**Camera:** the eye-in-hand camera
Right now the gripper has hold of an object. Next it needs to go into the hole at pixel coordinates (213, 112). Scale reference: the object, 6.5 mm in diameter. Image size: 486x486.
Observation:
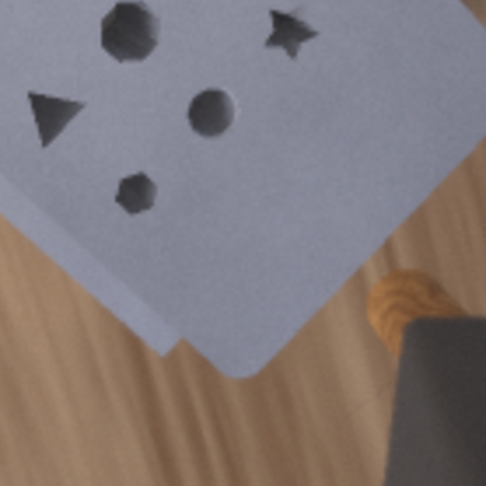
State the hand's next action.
Tilt the object's back end 10 deg to the right, pivoting on its tip. Move the object 9.9 mm to the right. Then guide it straight in.

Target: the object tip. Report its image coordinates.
(405, 305)

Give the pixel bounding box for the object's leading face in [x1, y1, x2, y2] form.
[367, 268, 444, 342]

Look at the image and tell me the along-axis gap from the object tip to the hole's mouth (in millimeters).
79.1 mm

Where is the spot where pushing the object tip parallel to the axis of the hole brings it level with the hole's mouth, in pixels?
(144, 112)
